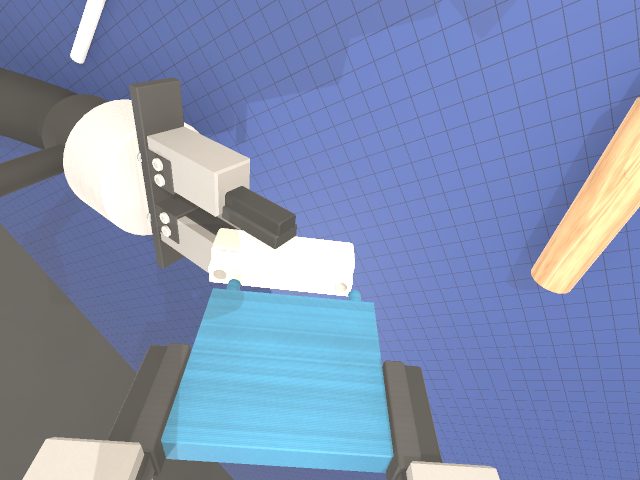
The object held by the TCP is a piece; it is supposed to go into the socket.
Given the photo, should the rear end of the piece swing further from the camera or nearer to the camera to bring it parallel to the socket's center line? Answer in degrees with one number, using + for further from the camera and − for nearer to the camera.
0
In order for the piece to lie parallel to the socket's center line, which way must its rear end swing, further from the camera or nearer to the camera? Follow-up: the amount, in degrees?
0 degrees
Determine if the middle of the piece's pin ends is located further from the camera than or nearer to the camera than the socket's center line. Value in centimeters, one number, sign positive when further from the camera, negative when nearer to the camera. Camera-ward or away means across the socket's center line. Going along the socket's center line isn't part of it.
+0.3
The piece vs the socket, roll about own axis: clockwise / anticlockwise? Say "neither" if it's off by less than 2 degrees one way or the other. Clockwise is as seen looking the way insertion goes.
neither
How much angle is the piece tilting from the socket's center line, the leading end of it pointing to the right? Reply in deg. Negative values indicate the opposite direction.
0
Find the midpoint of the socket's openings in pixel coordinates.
(280, 281)
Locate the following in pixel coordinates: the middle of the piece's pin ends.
(295, 288)
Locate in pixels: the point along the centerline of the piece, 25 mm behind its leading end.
(290, 338)
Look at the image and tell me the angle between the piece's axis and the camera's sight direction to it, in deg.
44 degrees
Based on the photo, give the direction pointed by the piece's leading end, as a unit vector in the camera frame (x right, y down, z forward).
[0.01, -0.59, 0.80]
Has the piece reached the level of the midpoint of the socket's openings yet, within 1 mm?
yes
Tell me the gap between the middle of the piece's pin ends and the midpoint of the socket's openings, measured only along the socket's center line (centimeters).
0.0 cm
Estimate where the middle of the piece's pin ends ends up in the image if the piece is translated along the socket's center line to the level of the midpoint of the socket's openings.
(295, 287)
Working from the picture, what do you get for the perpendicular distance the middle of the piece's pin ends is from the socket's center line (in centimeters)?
0.6 cm
